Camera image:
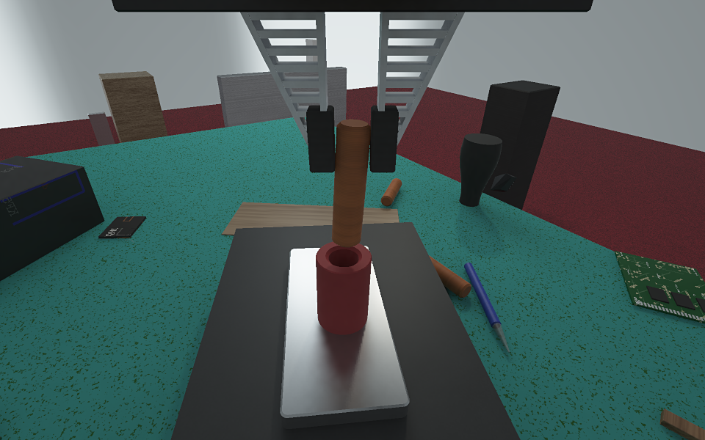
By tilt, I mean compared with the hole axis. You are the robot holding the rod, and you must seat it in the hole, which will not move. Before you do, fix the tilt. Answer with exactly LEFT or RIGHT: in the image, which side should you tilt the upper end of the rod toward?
LEFT
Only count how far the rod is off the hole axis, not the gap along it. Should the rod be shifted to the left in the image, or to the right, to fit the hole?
It should be shifted to the left.
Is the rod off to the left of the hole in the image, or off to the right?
It's off to the right.
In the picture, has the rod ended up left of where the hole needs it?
No
